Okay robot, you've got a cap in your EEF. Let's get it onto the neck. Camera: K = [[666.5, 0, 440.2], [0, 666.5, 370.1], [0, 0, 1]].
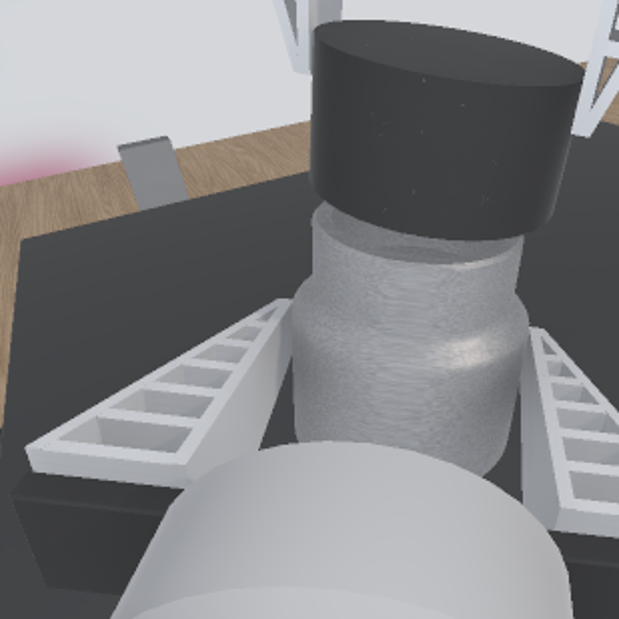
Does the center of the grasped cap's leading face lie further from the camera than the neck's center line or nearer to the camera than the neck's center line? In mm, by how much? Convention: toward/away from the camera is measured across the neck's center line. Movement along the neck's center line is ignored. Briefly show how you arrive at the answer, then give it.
Leading end at (433, 188), neck at (419, 219)
Gap along the axis ≈ 7.2 mm
Pushed straight on, it lands at (430, 219)
Its miss has a component of 1.4 px further from the camera
Scale that way ≈ 1.64 px/mm
Offset = 1.4 / 1.64 = 0.9 mm
Answer: further, 0.9 mm
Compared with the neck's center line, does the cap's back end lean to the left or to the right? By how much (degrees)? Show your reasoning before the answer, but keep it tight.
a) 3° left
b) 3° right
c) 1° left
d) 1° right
Leading end at (433, 188)
20 mm back along its center line: (446, 95)
If it were straight, that would be at (441, 94)
The difference has a component of 4.3 px to the right
At about 4.83 px/mm, that's 4.3 / 4.83 = 0.9 mm
Its back end leans asin(0.9 / 20) = 3° that way, so its leading end points to the left
Answer: b
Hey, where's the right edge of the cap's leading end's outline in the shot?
(551, 205)
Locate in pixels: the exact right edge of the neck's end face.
(520, 229)
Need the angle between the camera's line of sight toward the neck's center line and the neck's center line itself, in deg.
68°
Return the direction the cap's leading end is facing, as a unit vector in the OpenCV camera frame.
[-0.14, 0.81, 0.57]
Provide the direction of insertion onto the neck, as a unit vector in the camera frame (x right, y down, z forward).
[-0.10, 0.82, 0.56]
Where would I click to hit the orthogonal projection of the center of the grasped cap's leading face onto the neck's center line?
(422, 188)
